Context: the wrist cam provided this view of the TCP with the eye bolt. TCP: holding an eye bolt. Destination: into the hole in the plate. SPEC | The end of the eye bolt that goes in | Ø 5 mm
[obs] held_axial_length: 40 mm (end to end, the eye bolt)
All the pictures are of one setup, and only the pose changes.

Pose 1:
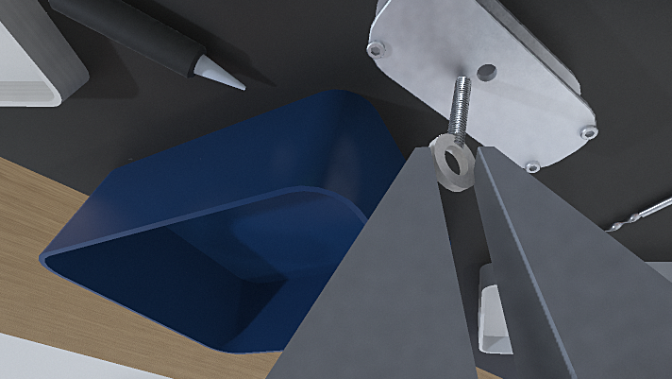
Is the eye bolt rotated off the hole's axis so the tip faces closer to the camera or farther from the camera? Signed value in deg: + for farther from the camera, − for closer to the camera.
-5
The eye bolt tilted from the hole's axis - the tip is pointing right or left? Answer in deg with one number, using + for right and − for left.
9
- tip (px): (463, 82)
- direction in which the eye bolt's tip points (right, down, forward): [0.21, -0.79, 0.58]

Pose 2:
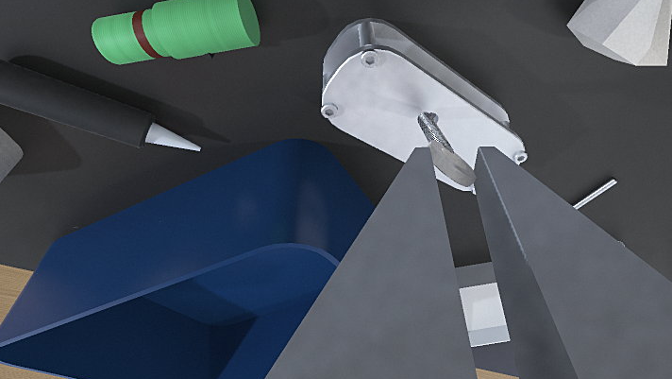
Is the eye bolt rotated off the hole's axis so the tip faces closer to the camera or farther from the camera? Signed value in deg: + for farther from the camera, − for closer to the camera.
16
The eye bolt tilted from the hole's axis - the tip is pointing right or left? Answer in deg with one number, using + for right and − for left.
-6
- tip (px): (424, 118)
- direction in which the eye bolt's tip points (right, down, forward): [-0.12, -0.48, 0.87]

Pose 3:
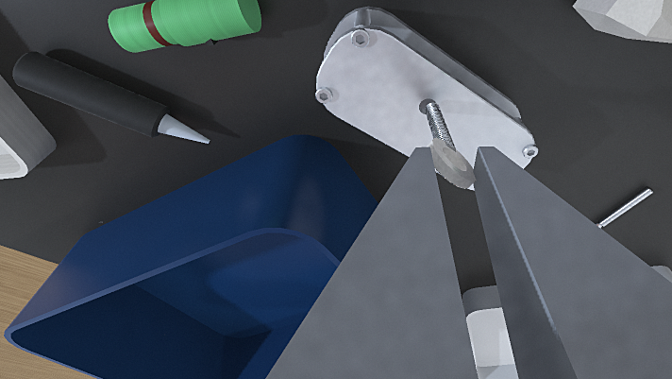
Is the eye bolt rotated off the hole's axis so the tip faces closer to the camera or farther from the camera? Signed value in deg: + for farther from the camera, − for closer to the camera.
5
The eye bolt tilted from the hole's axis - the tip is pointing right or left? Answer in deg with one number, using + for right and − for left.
-3
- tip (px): (432, 109)
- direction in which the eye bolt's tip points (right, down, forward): [-0.04, -0.57, 0.82]
